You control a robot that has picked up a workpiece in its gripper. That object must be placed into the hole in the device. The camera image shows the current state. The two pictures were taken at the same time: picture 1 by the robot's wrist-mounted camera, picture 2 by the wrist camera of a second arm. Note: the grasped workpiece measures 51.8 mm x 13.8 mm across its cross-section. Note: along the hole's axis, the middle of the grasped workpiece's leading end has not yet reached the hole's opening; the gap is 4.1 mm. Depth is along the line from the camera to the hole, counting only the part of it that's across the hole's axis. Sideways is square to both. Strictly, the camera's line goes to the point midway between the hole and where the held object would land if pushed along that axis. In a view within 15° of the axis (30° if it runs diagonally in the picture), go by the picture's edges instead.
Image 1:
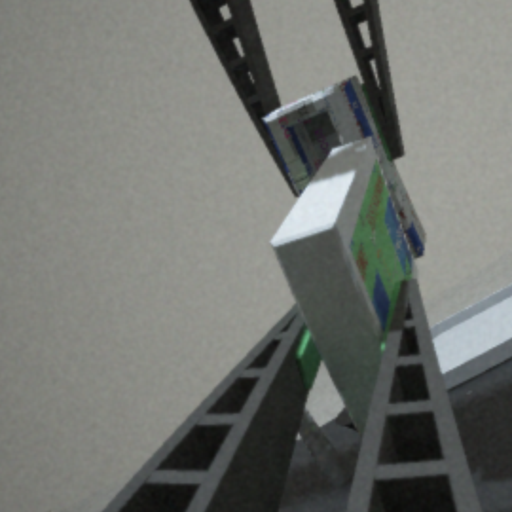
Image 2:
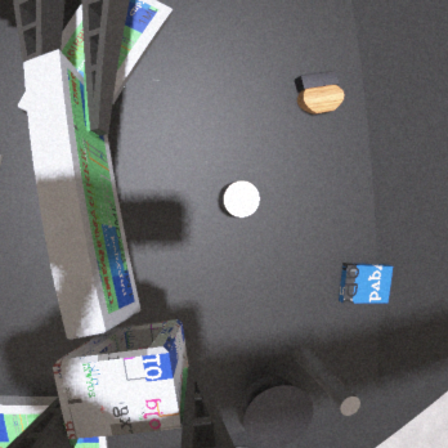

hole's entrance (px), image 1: (336, 188)
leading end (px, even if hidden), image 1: (376, 211)
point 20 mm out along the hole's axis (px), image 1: (325, 206)
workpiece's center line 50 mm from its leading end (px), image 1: (365, 261)
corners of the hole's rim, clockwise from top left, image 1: (285, 128), (326, 110), (387, 246), (348, 261)
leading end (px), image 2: (109, 323)
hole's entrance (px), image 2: (133, 335)
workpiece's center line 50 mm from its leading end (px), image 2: (83, 194)
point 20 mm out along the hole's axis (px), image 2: (125, 278)
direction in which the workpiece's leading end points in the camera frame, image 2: [0.20, 0.97, 0.13]
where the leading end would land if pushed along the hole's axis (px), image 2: (110, 334)
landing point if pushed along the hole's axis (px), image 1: (377, 207)

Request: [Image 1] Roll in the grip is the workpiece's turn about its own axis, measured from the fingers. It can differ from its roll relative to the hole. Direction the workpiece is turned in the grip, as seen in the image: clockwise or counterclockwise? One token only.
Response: counterclockwise

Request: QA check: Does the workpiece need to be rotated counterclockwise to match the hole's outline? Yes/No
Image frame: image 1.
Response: Yes

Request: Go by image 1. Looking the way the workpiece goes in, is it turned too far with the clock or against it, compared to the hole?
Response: With it

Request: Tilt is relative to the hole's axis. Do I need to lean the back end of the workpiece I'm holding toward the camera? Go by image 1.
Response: No.

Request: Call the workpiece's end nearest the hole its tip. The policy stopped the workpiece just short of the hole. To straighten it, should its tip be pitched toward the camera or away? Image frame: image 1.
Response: Its tip should be pitched toward the camera.

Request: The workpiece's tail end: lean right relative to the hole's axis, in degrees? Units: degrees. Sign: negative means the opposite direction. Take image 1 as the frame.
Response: 2

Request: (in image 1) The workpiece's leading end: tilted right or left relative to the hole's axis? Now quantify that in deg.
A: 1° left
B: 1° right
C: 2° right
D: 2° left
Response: D

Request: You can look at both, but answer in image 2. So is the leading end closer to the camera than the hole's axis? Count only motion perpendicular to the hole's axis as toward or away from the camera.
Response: no
